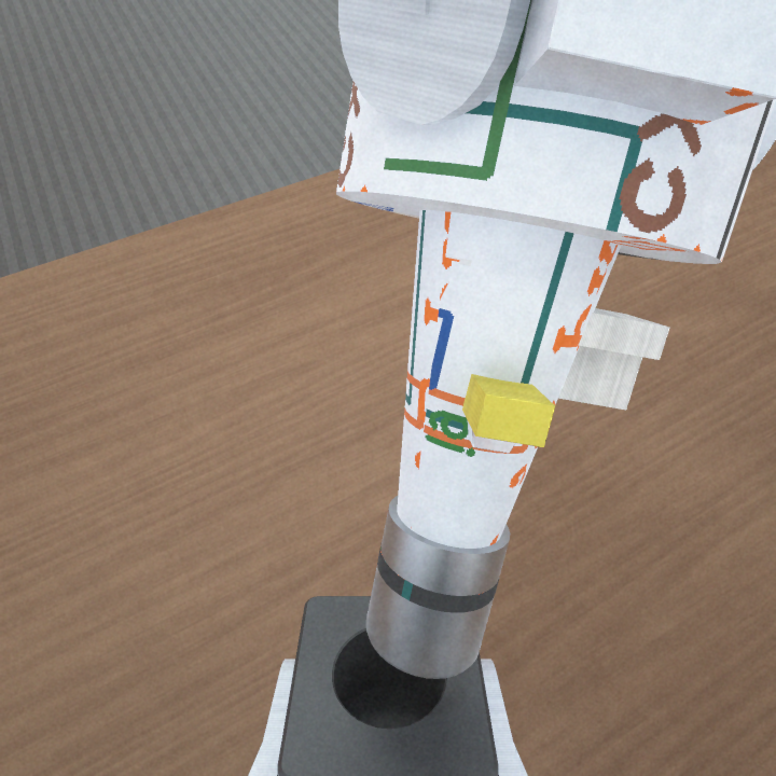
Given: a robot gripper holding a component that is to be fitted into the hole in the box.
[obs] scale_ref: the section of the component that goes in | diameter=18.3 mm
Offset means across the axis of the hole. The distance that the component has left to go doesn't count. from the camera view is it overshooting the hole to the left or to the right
to the right

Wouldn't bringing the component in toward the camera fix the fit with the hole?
No

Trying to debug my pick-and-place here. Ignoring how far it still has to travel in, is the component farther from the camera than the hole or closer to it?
Closer

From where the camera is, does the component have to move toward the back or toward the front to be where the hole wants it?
back

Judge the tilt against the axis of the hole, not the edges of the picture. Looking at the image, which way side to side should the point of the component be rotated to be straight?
Right

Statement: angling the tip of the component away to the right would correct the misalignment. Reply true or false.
true

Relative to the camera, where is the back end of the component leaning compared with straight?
Away from the camera

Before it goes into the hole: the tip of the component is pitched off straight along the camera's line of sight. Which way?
Toward the lens

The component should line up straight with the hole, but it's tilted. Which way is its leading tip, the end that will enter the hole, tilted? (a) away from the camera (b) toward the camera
b
